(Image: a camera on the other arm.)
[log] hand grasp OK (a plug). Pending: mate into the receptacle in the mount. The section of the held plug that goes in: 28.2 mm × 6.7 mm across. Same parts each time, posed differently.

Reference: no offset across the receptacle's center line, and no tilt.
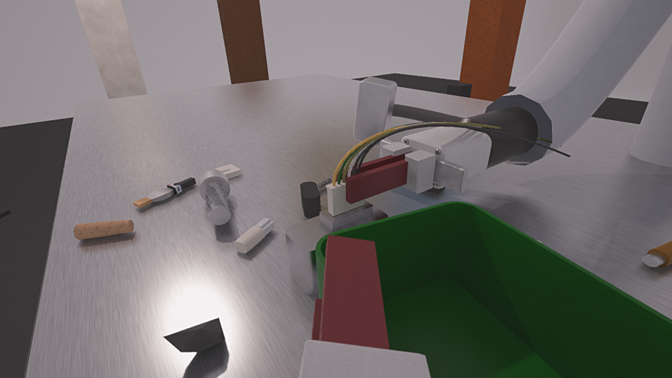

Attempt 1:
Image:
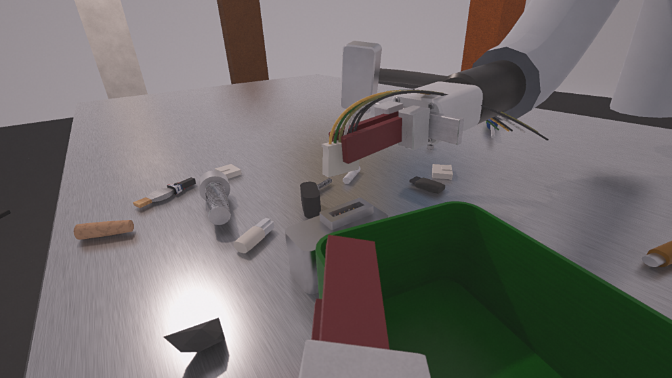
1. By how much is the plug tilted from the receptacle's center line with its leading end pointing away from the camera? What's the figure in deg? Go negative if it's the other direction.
-3
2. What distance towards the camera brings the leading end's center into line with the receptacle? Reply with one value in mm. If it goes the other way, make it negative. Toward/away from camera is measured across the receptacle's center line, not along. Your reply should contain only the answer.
5.4
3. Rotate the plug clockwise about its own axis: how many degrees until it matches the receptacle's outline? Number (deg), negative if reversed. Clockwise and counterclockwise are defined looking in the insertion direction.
4
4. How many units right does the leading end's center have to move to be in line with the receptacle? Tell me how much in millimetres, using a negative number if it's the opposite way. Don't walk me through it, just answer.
3.5
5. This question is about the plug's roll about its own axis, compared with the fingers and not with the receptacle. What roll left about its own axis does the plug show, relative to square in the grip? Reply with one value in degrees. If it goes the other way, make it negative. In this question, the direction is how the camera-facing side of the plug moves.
0
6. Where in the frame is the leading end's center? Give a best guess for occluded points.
(341, 172)
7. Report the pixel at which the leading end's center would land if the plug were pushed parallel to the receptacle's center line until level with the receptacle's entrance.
(342, 205)
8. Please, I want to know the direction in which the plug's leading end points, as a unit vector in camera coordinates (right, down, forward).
[-0.02, 0.91, 0.41]

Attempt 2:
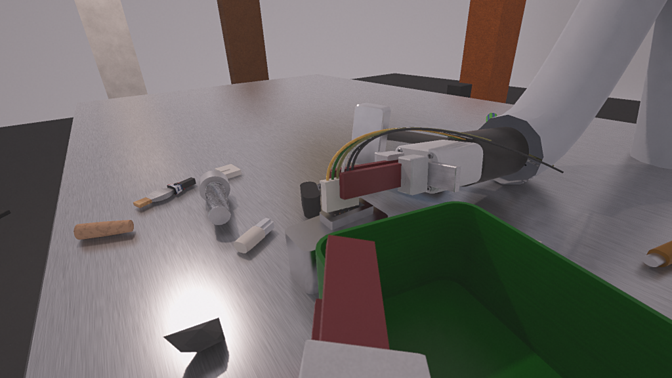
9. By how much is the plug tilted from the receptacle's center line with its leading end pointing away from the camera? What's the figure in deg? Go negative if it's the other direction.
-11
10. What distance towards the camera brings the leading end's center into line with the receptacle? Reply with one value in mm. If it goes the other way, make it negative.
-1.6
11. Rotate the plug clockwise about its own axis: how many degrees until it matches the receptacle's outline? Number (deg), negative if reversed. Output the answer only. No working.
0
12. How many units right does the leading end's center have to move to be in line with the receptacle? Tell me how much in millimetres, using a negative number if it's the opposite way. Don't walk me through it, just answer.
4.4
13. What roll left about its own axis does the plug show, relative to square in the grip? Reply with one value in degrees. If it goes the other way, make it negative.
0
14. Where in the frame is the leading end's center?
(340, 207)
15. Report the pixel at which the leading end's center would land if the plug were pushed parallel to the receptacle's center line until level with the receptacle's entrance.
(340, 210)
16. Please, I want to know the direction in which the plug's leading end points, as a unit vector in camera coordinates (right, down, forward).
[0.03, 0.96, 0.27]

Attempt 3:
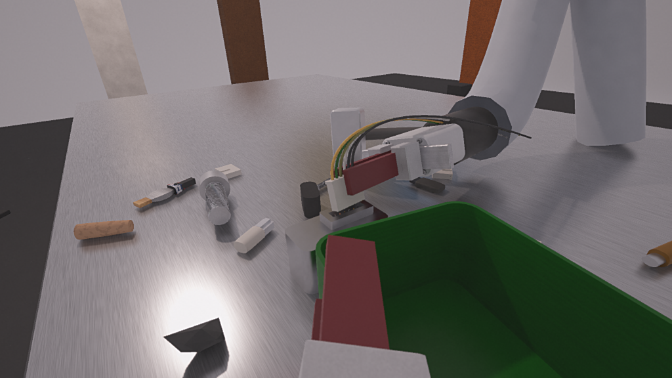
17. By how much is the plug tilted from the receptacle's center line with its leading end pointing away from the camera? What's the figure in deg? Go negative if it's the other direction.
-13
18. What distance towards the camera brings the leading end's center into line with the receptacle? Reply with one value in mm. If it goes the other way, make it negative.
1.4
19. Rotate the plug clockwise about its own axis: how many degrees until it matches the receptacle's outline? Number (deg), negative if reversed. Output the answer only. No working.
10
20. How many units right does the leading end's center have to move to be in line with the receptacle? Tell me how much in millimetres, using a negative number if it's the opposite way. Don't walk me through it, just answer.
-1.7
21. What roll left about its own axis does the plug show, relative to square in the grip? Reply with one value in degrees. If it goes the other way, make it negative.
0
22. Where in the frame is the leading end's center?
(349, 205)
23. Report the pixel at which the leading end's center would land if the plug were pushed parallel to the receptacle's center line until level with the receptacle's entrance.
(349, 207)
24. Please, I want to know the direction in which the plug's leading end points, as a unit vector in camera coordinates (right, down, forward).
[0.20, 0.95, 0.23]
